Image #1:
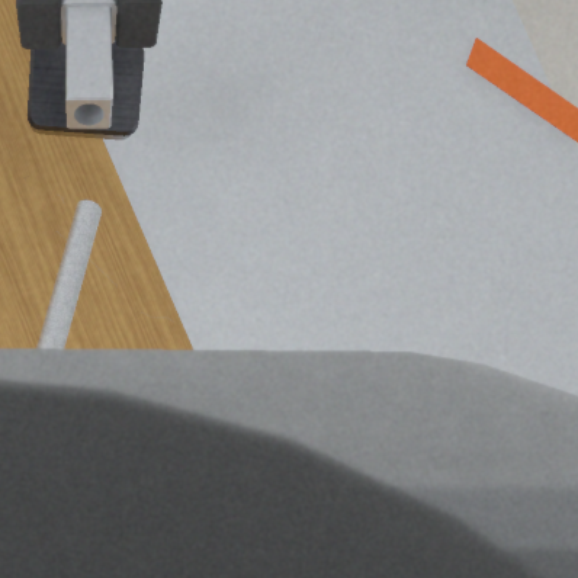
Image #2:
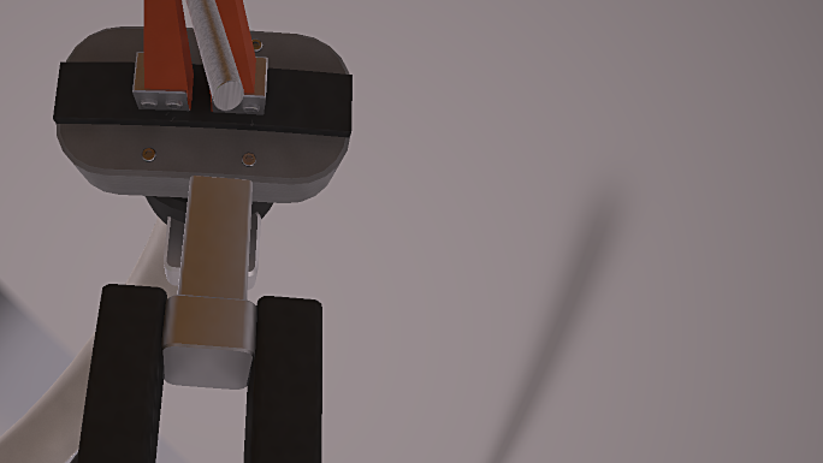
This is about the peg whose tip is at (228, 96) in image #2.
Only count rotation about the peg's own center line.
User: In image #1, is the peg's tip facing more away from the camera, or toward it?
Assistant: Away
